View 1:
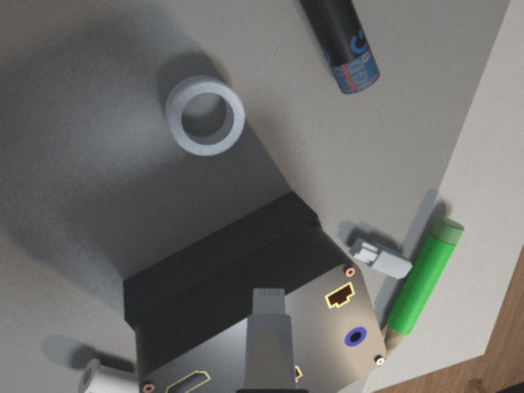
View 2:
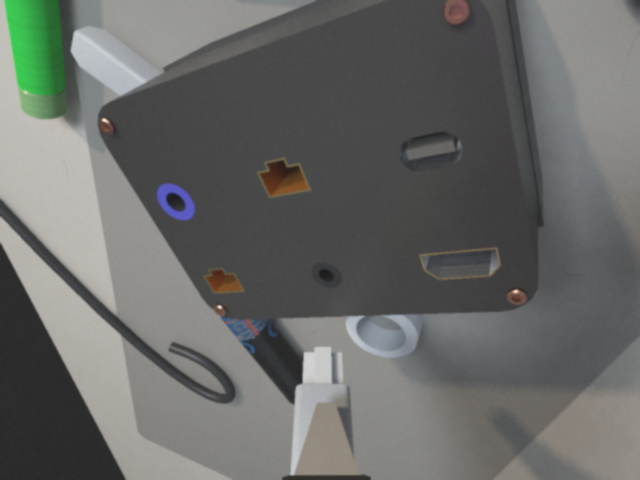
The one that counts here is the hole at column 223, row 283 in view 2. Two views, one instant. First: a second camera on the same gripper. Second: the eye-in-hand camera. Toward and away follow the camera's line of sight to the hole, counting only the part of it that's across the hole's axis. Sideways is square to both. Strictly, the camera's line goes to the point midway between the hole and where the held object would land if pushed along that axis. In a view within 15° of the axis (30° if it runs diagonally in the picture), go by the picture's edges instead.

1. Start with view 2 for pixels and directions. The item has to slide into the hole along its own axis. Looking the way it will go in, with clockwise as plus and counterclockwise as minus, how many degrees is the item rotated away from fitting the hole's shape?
+20°

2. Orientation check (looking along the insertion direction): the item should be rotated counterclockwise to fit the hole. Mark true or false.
True

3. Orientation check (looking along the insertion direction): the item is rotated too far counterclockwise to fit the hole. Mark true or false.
False

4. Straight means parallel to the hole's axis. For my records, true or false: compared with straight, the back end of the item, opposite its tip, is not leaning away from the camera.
True

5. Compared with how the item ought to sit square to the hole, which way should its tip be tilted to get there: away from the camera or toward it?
Toward it

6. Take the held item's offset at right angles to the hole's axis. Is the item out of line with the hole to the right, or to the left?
right

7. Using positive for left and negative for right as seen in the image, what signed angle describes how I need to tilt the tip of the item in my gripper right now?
-15°
